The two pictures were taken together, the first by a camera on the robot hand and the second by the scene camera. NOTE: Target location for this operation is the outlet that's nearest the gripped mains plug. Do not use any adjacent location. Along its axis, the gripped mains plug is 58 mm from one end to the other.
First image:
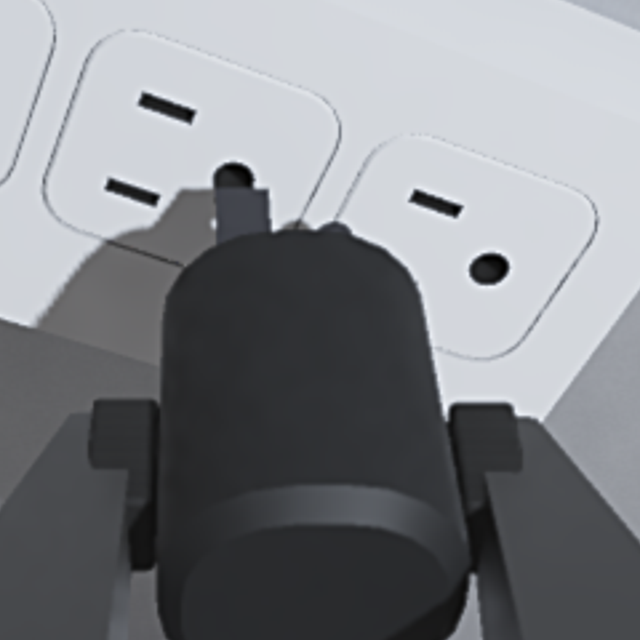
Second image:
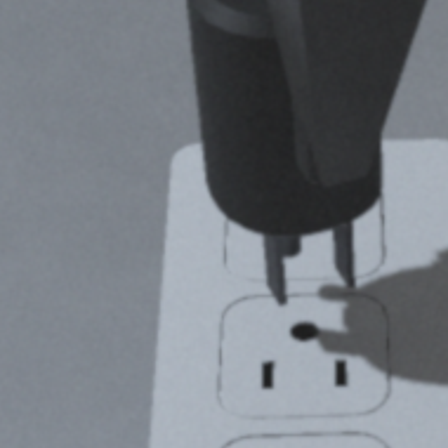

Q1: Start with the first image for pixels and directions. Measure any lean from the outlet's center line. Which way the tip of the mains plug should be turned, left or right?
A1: It should be turned to the right.
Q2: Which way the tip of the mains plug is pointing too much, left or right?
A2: It points too much to the left.
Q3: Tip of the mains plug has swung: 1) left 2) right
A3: 1
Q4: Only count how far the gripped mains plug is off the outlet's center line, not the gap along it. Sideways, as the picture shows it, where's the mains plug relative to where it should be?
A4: Too far right
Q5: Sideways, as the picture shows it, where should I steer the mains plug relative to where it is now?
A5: Further left
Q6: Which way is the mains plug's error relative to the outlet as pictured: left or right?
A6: Right
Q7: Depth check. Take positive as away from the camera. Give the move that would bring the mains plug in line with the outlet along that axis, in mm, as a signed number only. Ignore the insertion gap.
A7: -4.2
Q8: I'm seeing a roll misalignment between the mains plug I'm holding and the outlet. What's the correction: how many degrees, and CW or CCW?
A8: 21° CW
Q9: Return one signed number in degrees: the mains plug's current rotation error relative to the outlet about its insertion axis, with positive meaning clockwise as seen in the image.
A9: -21
